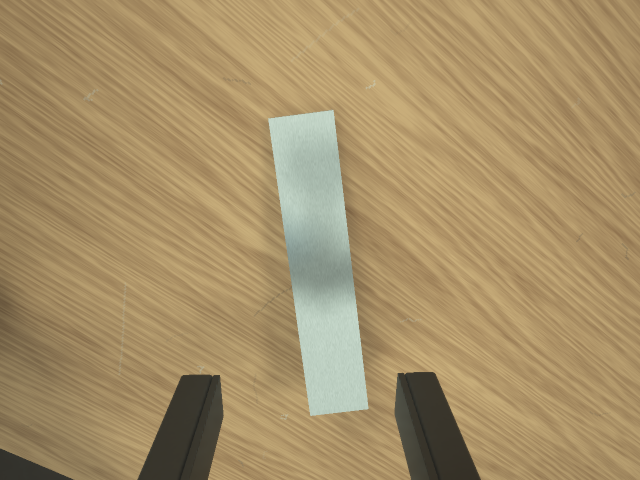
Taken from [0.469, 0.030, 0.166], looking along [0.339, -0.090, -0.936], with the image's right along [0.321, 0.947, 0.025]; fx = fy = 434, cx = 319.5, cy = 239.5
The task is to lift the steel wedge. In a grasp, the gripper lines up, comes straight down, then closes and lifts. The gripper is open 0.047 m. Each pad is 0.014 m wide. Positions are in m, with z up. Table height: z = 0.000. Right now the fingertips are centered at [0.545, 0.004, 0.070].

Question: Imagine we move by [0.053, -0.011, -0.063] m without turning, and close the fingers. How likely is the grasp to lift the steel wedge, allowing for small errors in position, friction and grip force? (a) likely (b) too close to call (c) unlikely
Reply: b

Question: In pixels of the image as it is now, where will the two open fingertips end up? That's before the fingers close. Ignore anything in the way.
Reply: [271, 397] and [375, 395]

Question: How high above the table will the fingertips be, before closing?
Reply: 0.007 m

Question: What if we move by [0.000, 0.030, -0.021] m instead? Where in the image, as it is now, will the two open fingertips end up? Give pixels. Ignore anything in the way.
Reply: [324, 322] and [475, 320]

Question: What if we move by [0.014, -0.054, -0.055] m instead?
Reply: [139, 365] and [253, 364]

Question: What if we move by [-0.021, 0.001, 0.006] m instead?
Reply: [185, 346] and [380, 344]

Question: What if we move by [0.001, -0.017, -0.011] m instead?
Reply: [176, 386] and [334, 384]

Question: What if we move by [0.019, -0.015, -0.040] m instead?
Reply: [224, 372] and [350, 371]

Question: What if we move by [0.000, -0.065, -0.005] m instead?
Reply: [21, 444] and [182, 442]

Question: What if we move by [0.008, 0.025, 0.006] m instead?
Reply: [318, 406] and [497, 404]
